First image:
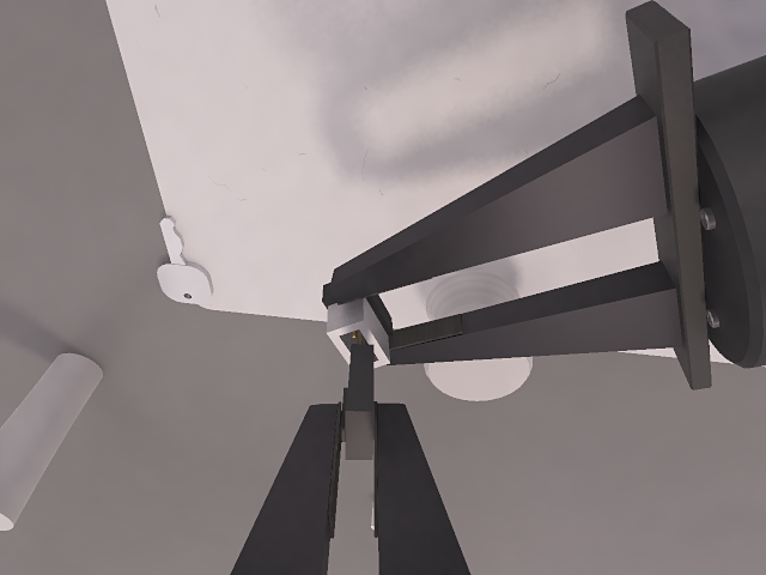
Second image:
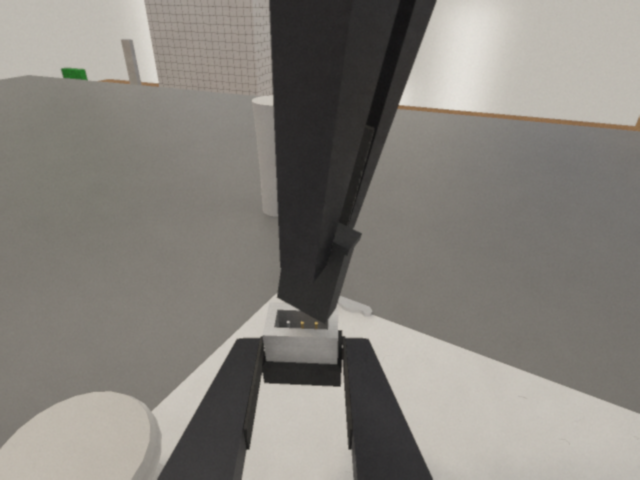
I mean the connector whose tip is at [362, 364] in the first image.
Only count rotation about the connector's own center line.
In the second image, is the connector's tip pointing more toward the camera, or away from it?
Away
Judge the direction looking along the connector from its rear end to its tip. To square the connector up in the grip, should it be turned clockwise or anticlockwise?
Anticlockwise
